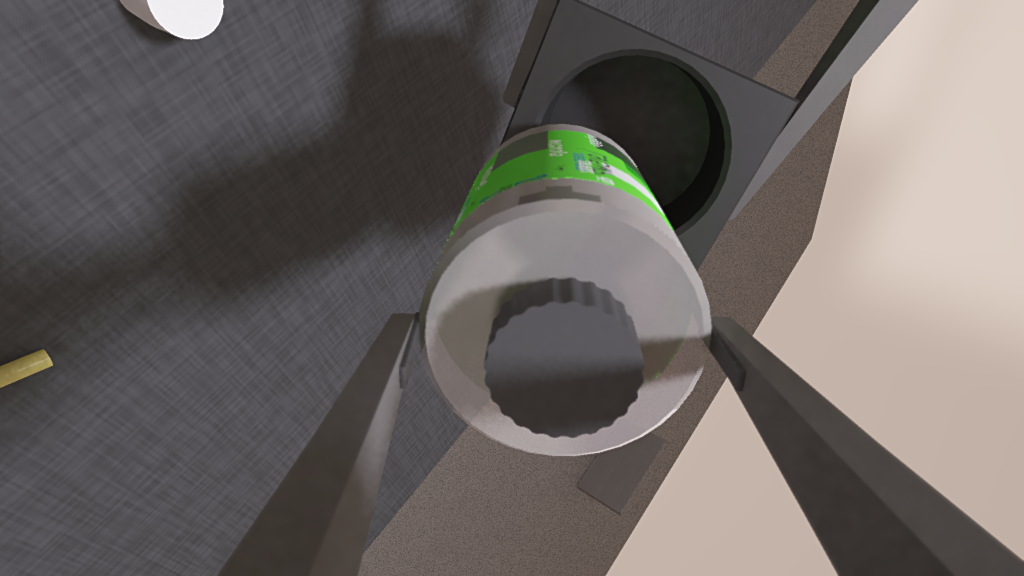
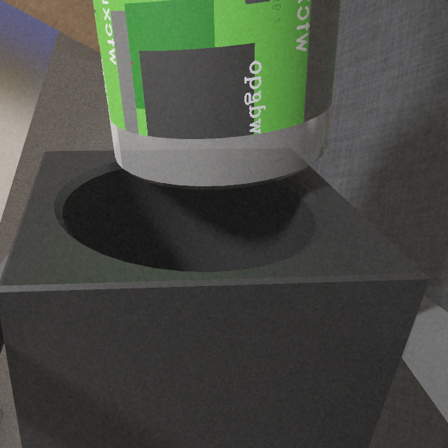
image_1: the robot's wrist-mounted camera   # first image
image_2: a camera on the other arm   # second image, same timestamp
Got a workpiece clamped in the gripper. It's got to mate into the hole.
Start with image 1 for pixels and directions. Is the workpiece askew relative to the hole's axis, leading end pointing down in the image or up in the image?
up

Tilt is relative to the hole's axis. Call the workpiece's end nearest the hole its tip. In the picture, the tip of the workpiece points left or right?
left

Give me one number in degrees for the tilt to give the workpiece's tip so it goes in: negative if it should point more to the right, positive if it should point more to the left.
-6°

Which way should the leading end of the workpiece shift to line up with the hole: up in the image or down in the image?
up

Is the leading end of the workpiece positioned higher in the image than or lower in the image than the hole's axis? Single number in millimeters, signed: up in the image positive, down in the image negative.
-21.3
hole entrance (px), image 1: [627, 155]
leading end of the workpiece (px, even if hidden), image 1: [557, 214]
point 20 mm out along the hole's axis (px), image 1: [627, 166]
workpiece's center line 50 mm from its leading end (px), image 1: [559, 263]
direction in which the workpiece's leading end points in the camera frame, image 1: [0.06, -0.42, 0.90]
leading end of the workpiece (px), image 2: [217, 149]
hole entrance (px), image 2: [187, 199]
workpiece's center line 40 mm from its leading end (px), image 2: [213, 12]
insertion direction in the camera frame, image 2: [-0.01, 0.88, 0.48]
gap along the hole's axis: 4.2 mm
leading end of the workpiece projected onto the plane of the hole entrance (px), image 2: [216, 161]
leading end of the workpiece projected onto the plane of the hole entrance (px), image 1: [558, 211]
